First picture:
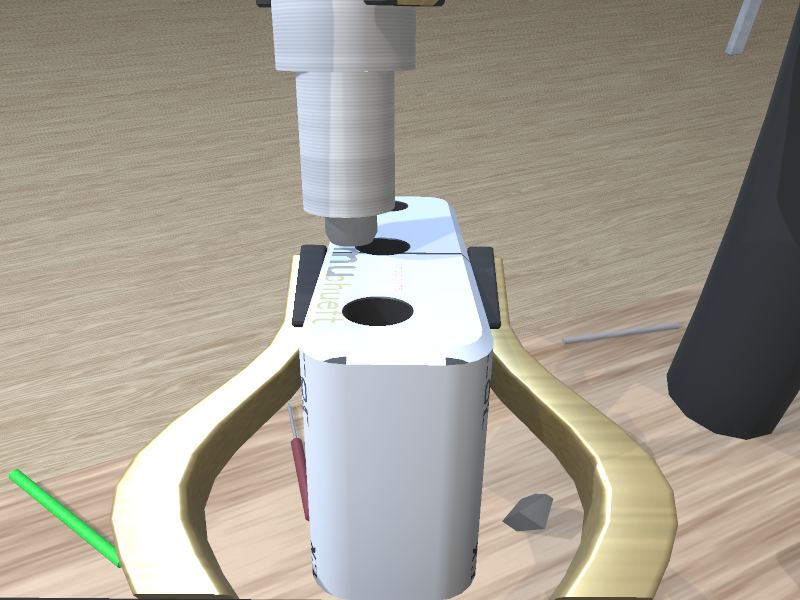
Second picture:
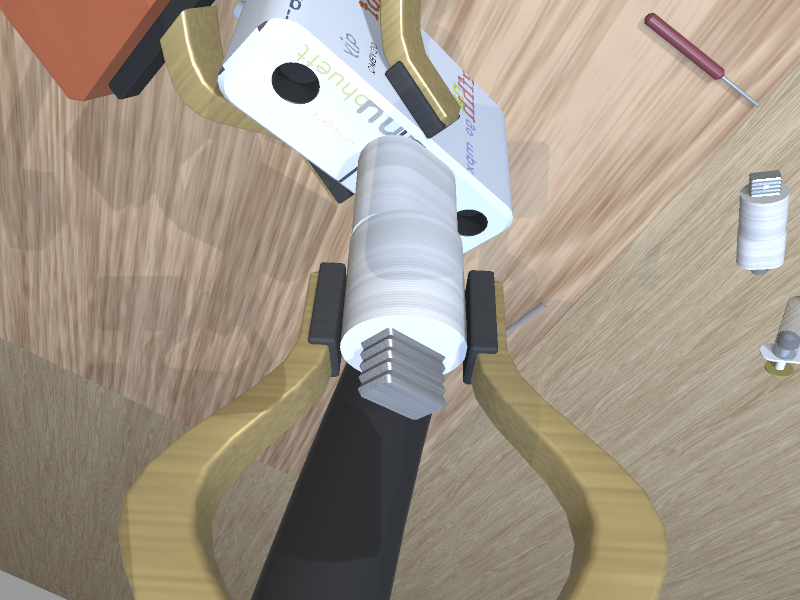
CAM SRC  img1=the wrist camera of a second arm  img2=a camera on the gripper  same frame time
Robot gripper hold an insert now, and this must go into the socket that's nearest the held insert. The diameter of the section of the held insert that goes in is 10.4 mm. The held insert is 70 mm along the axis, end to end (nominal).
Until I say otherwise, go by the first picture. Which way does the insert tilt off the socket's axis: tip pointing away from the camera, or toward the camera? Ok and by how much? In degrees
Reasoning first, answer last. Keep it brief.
If it were straight, the insert would be seen about 72° from end-on
It's seen about 73° from end-on
Its rear end leans 73 - 72 = 1° away from the camera, so its tip points toward the camera
=> toward, 1 degree
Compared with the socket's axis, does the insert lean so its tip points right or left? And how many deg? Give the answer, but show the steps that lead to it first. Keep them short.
Tip at (351, 240)
30 mm back along its center line: (346, 82)
If it were straight, that would be at (348, 82)
The difference has a component of 1.8 px left
At about 5.5 px/mm, that's 1.8 / 5.5 = 0.3 mm
Its rear end leans asin(0.3 / 30) = 1° that way, so its tip points right
=> right, 1 degree
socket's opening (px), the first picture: (382, 246)
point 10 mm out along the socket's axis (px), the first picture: (382, 197)
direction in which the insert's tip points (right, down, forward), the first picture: [0.00, 0.93, 0.38]
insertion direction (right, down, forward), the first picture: [-0.01, 0.92, 0.40]
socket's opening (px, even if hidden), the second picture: (391, 161)
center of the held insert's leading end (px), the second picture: (408, 151)
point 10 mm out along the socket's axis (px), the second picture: (388, 187)
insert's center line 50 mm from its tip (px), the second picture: (404, 314)
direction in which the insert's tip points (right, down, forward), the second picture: [0.02, -0.81, 0.59]
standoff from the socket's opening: 1.2 mm
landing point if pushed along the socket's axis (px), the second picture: (408, 148)
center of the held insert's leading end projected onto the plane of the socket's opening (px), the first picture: (351, 245)
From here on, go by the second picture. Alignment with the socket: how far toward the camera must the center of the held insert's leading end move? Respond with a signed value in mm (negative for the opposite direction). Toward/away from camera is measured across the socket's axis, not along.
-4.6
